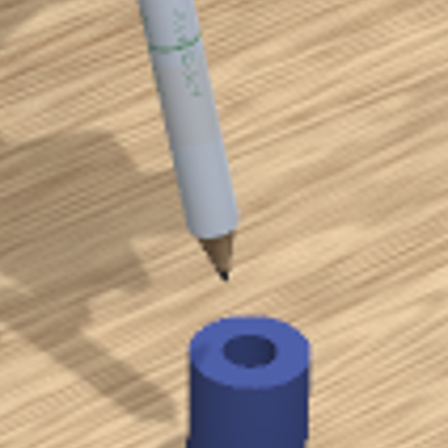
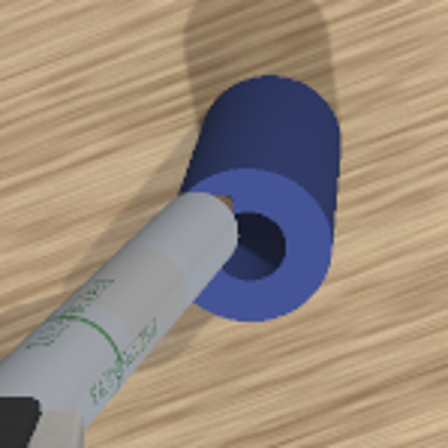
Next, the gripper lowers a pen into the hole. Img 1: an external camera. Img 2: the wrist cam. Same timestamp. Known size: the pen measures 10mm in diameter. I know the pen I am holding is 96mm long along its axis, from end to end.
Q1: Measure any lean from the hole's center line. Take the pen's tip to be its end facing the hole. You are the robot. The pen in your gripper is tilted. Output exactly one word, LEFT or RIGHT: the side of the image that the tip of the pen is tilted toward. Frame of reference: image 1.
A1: RIGHT
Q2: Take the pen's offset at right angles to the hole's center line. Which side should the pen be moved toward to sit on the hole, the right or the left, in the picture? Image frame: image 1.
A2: right
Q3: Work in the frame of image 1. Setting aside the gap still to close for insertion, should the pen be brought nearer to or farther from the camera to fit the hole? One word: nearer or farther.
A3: nearer
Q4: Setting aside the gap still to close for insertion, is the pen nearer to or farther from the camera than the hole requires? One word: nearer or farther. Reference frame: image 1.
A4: farther
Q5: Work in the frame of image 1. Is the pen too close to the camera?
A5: No.
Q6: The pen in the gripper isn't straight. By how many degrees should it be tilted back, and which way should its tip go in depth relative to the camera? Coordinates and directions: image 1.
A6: 2°, tip away from the camera
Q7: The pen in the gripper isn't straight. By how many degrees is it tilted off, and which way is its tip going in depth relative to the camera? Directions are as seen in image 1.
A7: 2°, tip toward the camera
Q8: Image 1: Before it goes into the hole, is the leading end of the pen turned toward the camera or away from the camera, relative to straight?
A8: toward
